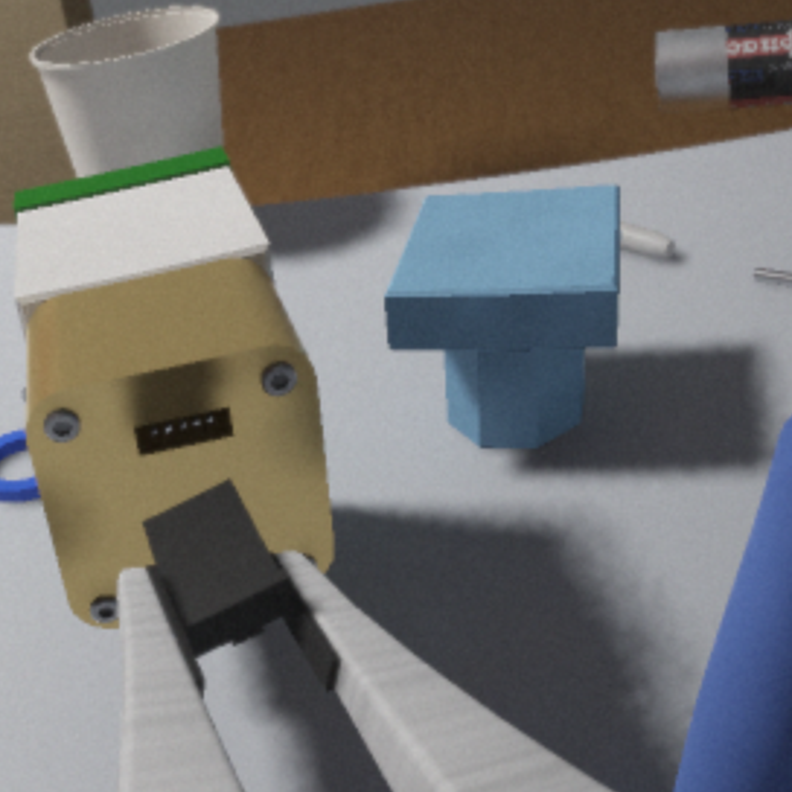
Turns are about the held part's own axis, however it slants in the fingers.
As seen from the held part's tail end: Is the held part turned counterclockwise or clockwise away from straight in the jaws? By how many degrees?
28 degrees counterclockwise

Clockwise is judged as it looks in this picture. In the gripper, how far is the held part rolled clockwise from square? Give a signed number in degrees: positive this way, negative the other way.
-28

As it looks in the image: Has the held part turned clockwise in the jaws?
No
